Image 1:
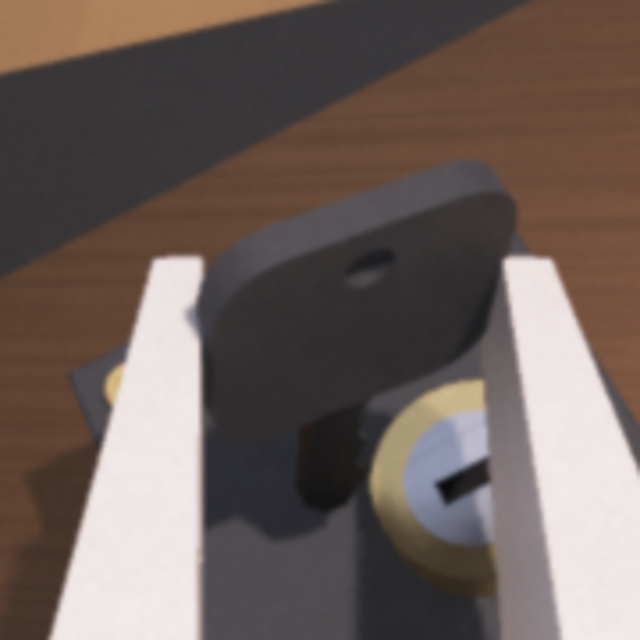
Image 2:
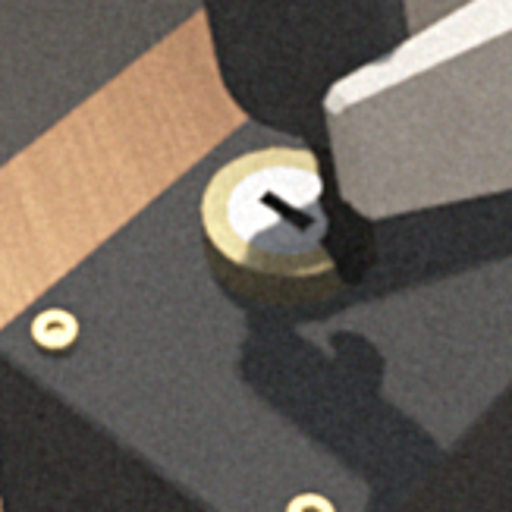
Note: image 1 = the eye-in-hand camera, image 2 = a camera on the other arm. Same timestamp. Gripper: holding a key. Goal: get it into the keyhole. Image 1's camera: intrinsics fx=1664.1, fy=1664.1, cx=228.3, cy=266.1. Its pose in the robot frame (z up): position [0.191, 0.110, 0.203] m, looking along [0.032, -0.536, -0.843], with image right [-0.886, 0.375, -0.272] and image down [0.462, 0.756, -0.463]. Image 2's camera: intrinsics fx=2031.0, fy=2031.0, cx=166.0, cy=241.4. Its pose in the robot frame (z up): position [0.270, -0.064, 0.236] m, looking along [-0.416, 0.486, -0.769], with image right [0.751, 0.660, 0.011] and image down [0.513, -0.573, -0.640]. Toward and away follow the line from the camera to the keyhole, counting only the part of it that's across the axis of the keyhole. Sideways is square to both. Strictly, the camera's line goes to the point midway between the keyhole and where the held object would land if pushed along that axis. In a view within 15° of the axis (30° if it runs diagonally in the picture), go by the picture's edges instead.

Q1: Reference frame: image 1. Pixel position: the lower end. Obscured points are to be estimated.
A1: (332, 499)

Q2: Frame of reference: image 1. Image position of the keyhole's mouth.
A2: (474, 476)

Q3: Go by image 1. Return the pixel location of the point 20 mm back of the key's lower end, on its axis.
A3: (345, 381)

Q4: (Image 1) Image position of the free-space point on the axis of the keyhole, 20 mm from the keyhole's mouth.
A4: (436, 383)

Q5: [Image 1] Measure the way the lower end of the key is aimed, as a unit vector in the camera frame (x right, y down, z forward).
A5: [0.00, 0.57, 0.82]

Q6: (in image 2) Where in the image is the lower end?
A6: (352, 278)

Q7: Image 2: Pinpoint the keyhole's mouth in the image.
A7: (285, 210)

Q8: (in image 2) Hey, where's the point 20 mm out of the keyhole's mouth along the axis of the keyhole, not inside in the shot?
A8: (296, 82)

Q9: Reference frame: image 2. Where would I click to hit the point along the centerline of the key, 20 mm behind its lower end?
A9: (323, 126)

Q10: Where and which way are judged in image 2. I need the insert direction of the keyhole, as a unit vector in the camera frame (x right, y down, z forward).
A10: [-0.01, 0.64, 0.77]

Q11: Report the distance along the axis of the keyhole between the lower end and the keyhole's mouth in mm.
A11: 1 mm

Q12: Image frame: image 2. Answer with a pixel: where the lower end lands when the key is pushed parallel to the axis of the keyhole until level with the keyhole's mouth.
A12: (351, 286)

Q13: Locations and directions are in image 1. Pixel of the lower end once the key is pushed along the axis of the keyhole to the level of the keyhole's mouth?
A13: (335, 505)

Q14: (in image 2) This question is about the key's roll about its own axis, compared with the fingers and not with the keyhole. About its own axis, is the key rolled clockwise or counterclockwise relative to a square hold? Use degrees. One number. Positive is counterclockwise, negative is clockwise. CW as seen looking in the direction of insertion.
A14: 24

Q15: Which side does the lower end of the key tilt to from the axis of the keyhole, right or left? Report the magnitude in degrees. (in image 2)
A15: 14 degrees right

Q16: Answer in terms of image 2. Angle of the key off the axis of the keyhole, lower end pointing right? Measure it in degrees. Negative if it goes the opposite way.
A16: 14

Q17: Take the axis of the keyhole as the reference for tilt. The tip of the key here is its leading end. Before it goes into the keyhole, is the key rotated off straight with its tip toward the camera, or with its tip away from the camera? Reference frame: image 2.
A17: It's rotated with its tip toward the camera.

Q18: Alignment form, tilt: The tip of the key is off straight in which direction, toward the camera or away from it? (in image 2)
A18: The tip is off straight by 10° toward the camera.

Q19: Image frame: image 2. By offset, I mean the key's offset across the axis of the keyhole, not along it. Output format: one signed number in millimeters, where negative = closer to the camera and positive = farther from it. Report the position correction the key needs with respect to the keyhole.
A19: 10

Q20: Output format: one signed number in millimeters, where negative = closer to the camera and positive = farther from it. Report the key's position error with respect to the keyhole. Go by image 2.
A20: -10

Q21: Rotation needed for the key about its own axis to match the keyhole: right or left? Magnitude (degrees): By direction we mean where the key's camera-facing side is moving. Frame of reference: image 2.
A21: 1 degree left

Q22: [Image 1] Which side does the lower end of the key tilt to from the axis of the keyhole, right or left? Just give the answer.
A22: Left

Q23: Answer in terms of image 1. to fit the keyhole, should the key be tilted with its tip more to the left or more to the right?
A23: right
